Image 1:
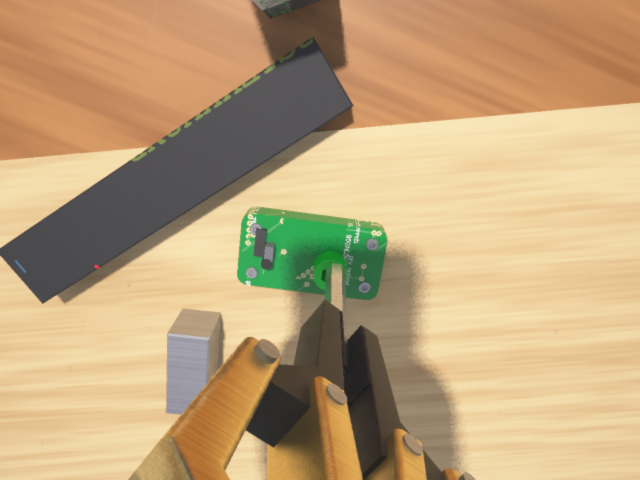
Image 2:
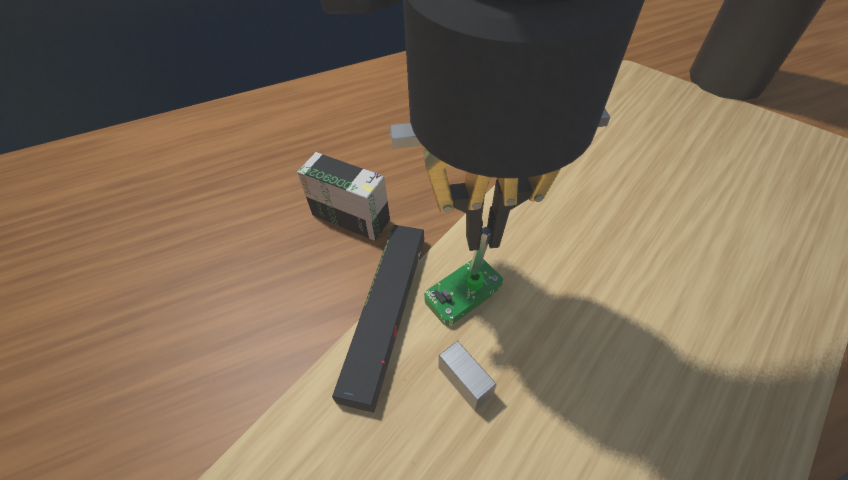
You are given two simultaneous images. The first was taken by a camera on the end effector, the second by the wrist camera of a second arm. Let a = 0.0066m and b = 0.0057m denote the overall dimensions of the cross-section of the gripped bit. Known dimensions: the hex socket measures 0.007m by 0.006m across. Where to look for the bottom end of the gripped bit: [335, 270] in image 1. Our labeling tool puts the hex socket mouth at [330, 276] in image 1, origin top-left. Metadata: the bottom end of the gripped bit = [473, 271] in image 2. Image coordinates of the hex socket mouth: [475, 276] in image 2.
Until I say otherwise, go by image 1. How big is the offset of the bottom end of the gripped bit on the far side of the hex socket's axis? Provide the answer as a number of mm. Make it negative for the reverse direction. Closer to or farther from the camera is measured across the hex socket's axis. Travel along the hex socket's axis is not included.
-3
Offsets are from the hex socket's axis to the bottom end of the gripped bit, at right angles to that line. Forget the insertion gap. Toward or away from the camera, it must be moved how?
Away from the camera
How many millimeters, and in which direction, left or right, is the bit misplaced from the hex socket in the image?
2 mm, right
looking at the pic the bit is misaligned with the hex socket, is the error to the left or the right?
to the right
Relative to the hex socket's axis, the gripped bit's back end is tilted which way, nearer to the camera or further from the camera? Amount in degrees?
6.8° further
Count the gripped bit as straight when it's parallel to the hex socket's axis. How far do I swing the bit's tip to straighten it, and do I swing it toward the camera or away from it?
6.8°, away from the camera
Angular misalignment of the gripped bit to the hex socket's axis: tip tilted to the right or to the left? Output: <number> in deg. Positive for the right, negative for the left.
+1.5
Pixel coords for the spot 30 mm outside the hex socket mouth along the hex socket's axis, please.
[331, 315]
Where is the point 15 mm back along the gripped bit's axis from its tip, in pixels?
[335, 293]
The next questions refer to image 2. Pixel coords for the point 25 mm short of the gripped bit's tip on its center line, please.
[479, 253]
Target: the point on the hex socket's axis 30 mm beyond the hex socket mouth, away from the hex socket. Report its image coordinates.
[478, 251]
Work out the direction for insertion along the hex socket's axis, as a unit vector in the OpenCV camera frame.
[0.02, 0.60, 0.80]
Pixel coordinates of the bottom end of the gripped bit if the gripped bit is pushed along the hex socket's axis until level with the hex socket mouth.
[473, 272]
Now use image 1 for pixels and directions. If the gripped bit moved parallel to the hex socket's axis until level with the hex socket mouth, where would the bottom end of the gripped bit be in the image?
[335, 268]
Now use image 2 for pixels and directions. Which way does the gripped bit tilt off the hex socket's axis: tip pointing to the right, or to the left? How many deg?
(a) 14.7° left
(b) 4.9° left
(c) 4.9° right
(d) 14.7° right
b
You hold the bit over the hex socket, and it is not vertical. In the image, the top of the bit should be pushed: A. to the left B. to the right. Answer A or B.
A
